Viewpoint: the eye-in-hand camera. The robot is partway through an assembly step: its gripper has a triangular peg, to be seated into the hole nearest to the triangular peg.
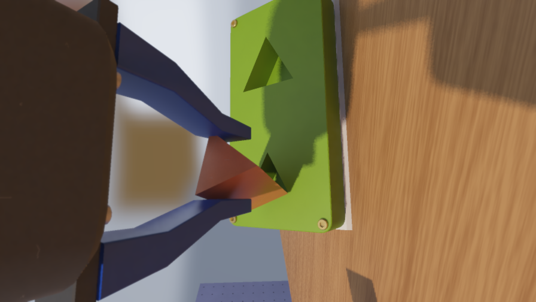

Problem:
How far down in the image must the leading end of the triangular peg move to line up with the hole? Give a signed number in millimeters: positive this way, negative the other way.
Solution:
-9
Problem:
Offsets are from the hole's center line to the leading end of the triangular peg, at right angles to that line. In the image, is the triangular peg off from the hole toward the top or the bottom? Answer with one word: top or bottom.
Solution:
bottom
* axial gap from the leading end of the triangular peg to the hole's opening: 9 mm
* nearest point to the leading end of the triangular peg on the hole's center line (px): (260, 178)
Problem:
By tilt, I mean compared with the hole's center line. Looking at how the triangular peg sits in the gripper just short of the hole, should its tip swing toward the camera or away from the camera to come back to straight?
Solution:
Its tip should swing 18° toward the camera.
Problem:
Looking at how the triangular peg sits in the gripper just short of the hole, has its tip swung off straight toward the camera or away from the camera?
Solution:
Its tip has swung 18° away from the camera.
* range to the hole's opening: 19.6 cm
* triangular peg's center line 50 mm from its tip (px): (232, 171)
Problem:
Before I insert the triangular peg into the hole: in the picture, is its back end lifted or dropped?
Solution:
Lifted
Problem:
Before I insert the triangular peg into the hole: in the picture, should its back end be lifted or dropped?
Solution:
Dropped
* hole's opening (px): (267, 178)
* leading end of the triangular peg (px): (261, 190)
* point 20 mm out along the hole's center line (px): (250, 177)
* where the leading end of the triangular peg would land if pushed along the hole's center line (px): (268, 190)
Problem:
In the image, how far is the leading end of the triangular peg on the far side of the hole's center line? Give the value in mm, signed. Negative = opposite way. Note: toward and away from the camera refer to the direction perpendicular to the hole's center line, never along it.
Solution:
-1
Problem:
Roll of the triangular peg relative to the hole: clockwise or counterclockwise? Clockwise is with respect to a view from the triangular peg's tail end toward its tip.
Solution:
counterclockwise
